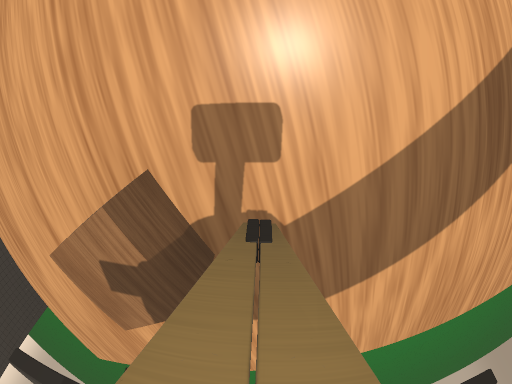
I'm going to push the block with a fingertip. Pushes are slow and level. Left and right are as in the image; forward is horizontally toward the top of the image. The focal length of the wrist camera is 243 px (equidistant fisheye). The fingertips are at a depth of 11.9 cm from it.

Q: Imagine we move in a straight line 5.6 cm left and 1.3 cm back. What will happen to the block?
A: It slides along with almost no turn.

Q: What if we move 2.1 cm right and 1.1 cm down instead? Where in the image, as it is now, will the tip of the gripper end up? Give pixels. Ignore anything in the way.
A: [299, 218]

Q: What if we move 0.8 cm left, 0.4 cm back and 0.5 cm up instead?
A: [242, 240]

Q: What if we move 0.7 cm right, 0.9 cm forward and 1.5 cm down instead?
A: [272, 200]
